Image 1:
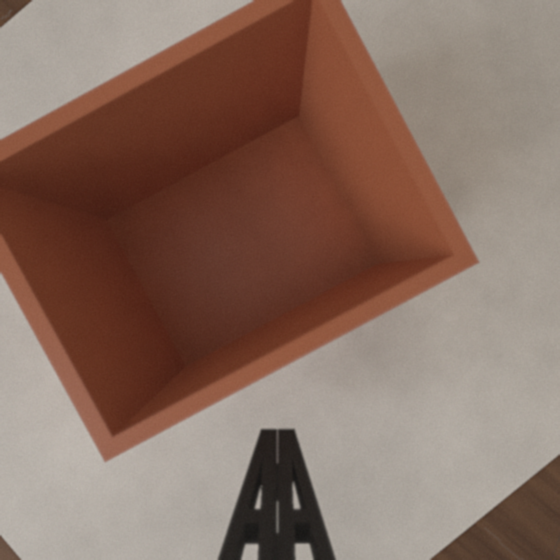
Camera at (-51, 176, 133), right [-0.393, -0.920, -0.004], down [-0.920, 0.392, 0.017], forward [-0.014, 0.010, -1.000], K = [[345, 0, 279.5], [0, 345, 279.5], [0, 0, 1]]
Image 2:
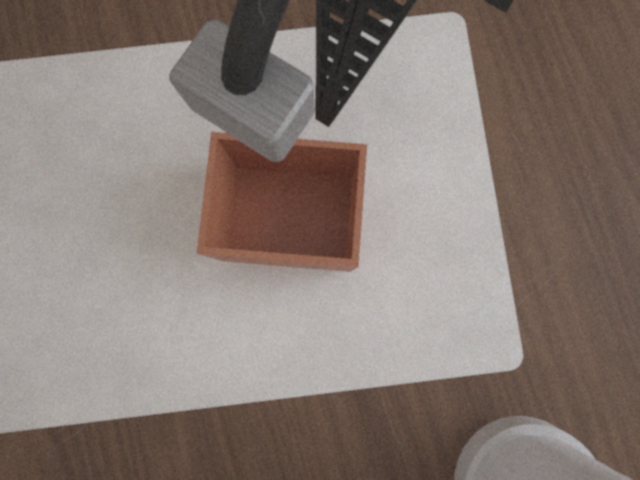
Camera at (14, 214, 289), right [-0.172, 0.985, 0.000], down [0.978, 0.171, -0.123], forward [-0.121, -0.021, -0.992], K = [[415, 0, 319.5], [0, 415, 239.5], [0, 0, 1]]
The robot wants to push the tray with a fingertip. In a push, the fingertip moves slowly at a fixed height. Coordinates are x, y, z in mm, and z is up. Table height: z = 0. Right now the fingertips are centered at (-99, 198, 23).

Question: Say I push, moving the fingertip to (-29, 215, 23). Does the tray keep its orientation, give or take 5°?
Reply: No.
